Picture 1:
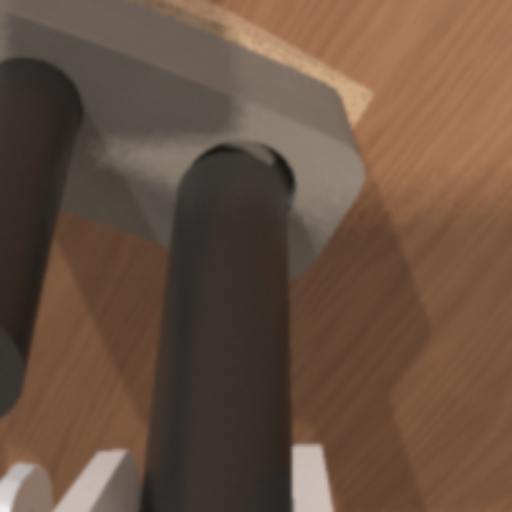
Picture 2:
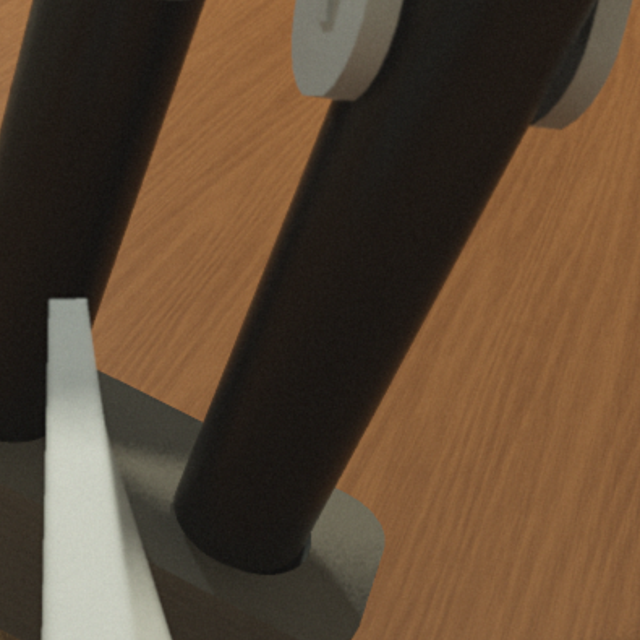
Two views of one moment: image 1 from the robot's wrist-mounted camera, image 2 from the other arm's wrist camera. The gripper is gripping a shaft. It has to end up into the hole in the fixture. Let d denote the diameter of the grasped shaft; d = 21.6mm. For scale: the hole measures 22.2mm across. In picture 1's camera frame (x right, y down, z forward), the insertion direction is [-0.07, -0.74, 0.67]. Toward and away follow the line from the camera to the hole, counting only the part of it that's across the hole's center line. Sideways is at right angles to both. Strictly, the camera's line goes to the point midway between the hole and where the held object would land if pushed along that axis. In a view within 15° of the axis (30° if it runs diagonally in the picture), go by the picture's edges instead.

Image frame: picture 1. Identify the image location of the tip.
(231, 198)

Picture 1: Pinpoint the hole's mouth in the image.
(240, 189)

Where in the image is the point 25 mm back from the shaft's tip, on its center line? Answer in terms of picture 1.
(227, 277)

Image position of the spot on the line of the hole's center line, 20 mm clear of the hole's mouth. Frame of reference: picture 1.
(244, 243)

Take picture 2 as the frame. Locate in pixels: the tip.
(240, 514)

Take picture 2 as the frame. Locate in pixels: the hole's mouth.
(245, 520)

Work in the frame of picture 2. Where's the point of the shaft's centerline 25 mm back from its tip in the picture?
(291, 405)

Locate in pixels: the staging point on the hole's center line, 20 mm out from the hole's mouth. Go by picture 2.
(291, 430)

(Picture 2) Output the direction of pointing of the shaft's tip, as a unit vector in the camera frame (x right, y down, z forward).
[-0.18, 0.71, 0.68]

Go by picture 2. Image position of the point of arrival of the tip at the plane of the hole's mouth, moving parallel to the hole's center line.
(236, 522)

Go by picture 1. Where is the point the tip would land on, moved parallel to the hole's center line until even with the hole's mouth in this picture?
(231, 193)

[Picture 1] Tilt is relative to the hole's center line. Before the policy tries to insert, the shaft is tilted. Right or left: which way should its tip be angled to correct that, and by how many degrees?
Left, 4 degrees

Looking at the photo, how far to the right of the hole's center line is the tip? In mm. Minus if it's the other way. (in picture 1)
-2

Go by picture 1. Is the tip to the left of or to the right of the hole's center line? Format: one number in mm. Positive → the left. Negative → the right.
2

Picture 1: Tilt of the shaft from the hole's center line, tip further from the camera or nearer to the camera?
Nearer

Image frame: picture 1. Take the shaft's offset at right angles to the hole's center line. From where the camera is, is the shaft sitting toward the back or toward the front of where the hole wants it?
back

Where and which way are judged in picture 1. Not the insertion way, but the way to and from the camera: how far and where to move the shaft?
1 mm closer to the camera
